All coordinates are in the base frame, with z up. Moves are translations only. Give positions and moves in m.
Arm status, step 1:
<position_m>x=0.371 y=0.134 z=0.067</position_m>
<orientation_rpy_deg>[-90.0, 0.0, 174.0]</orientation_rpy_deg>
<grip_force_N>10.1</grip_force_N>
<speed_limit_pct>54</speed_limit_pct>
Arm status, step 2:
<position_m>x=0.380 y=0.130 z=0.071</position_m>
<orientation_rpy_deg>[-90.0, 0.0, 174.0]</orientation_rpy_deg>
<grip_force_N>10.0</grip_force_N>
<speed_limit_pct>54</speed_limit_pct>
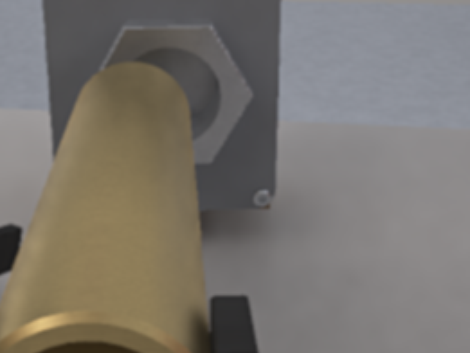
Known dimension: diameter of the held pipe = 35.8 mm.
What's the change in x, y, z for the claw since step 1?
x=0.009 y=-0.004 z=0.004
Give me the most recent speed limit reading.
54%
